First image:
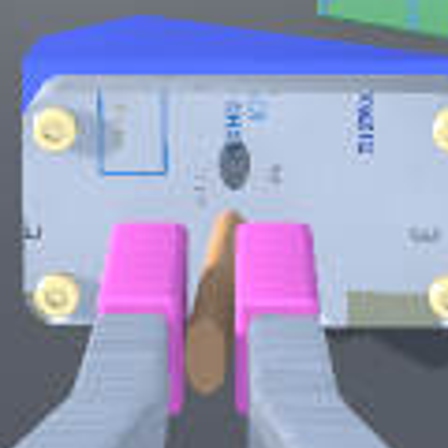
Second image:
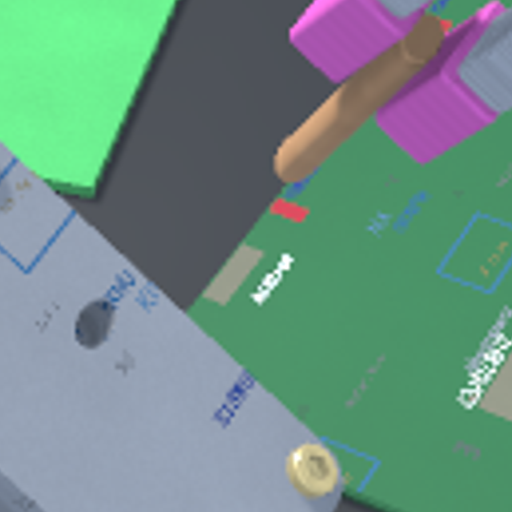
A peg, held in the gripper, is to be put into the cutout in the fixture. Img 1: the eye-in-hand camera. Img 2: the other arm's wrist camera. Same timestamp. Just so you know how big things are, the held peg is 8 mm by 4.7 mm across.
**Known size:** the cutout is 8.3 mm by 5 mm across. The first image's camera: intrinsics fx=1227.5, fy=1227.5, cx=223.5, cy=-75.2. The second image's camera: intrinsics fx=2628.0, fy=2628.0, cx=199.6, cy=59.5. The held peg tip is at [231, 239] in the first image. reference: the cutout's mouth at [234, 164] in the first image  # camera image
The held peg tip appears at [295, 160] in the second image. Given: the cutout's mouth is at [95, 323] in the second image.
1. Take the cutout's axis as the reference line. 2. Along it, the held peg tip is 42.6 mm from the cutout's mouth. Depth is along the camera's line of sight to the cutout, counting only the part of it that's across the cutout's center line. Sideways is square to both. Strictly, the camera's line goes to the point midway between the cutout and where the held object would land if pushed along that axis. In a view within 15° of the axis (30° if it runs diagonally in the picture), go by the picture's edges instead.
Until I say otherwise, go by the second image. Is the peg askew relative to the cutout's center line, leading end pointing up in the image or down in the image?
Down
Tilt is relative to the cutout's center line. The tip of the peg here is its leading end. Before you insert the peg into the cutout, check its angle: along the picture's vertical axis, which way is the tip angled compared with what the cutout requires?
Down
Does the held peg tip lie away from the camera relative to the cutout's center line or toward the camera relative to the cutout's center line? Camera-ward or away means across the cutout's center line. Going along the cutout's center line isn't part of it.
Away
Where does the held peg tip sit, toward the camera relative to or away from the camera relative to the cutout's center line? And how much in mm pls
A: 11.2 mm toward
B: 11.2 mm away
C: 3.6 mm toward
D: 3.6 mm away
D
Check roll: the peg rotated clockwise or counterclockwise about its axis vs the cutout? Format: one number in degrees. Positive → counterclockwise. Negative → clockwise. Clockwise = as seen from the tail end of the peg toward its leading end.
0
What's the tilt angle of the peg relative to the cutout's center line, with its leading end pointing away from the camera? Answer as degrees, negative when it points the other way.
+4
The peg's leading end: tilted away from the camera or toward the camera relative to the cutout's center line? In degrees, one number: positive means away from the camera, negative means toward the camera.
+4
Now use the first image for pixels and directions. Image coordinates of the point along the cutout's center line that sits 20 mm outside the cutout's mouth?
[233, 207]
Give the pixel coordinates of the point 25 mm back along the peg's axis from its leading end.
[208, 338]
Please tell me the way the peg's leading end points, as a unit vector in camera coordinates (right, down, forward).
[0.10, -0.15, 0.98]
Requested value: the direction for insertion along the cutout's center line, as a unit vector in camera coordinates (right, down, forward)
[0.02, -0.11, 0.99]
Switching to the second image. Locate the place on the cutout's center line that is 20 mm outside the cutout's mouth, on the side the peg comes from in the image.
[179, 259]
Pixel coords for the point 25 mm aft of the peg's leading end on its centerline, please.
[404, 55]
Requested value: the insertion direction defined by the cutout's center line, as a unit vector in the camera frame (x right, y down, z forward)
[-0.54, 0.46, 0.71]
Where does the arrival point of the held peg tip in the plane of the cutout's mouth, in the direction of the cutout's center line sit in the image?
[108, 304]
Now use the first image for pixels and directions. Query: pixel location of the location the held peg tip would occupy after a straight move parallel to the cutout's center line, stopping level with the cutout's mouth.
[234, 141]
